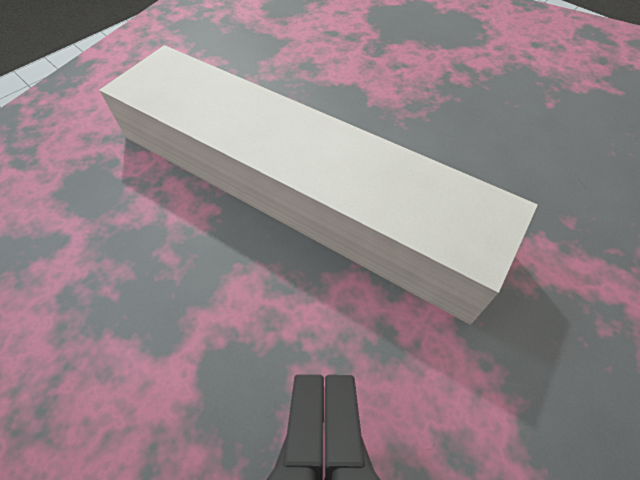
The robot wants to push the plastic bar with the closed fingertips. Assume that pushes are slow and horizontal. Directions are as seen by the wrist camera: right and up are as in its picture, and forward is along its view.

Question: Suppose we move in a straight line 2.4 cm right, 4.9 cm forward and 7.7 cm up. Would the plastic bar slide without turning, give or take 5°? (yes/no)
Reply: no
